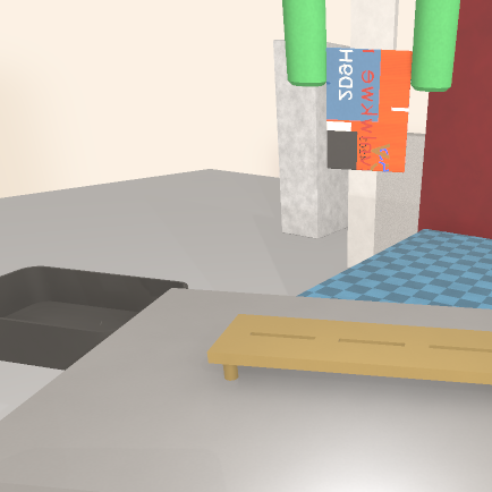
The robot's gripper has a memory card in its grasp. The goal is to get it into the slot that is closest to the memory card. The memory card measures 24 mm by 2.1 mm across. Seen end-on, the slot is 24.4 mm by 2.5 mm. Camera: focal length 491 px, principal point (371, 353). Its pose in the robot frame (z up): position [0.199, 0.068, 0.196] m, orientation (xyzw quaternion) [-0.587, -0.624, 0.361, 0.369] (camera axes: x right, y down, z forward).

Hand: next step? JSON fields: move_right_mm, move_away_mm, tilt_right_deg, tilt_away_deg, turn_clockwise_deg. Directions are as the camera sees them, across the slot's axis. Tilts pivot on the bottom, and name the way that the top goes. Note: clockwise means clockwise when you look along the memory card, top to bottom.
{"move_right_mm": 4.1, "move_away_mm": -0.4, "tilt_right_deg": 0, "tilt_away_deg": 2, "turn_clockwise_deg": 0}
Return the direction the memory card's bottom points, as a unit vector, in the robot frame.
[-0.04, 0.00, -1.00]
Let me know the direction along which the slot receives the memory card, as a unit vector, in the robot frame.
[0.00, 0.00, -1.00]
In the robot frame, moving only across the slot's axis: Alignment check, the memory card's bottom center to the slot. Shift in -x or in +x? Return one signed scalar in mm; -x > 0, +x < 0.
-0.2
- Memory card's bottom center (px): (365, 170)
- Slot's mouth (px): (371, 342)
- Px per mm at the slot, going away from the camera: 1.2
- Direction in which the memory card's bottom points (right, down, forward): [-0.04, 0.86, 0.51]
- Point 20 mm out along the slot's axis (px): (373, 291)
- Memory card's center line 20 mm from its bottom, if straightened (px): (368, 97)
